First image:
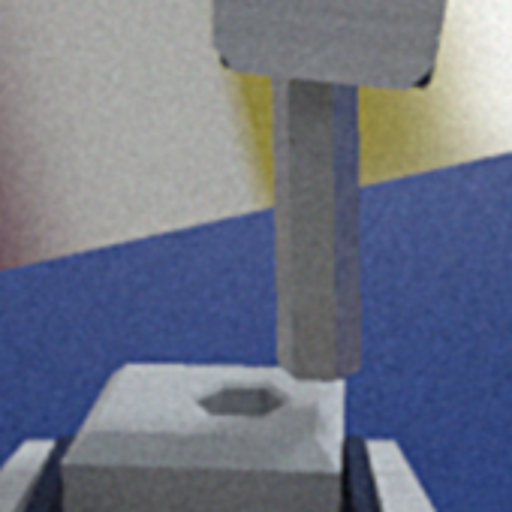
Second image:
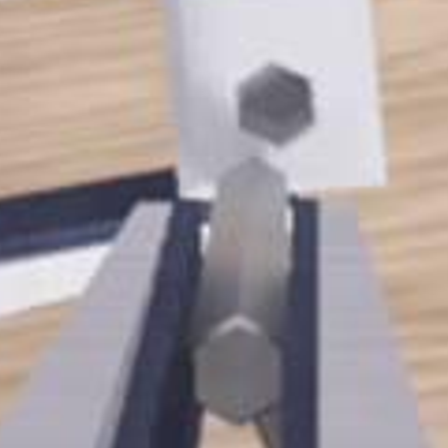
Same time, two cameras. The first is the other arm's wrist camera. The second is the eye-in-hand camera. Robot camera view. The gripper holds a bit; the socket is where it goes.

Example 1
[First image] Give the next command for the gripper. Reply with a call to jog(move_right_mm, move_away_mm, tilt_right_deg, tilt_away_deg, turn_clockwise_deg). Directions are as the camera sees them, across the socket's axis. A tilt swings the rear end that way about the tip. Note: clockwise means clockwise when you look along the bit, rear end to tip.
jog(-6.5, 2.8, 1, -2, -5)
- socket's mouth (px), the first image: [240, 397]
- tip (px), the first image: [319, 370]
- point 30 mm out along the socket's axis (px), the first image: [237, 40]
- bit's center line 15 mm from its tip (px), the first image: [316, 189]
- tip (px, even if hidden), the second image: [253, 192]
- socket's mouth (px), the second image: [274, 105]
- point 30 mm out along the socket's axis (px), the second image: [257, 205]
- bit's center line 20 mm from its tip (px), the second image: [247, 265]
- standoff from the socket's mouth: 3.5 mm
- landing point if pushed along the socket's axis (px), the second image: [255, 181]
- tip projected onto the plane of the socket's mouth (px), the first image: [319, 411]
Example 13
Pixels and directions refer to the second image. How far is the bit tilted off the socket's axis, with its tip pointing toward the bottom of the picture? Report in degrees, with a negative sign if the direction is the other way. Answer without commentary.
1.4
